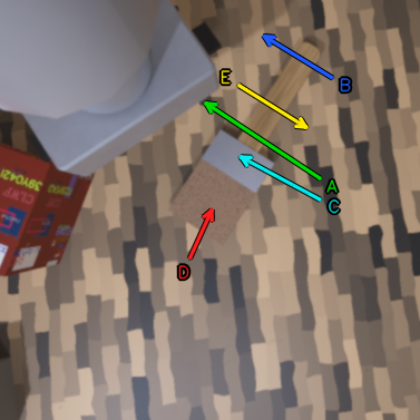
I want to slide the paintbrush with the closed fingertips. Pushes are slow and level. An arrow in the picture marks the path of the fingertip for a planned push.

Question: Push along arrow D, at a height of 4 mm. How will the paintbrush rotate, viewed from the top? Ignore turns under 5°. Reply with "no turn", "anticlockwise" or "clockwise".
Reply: no turn
